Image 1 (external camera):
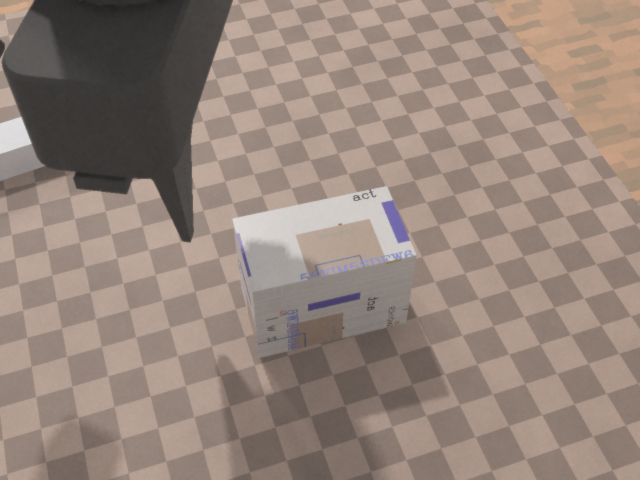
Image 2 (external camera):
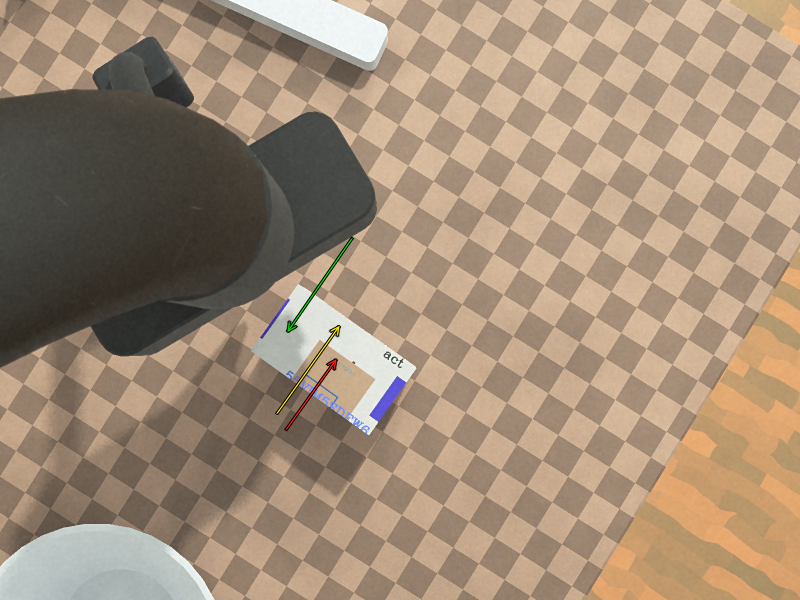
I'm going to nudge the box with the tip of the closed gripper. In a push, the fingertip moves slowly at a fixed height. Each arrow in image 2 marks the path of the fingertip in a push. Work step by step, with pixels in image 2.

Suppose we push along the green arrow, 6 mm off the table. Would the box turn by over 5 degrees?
Center of mass: (336, 358)
Path: (352, 238) to (288, 330)
Looking along the push, its line passes 31 mm right of the center of mass.
Pushing on the right turns it counterclockwise.
Answer: Yes
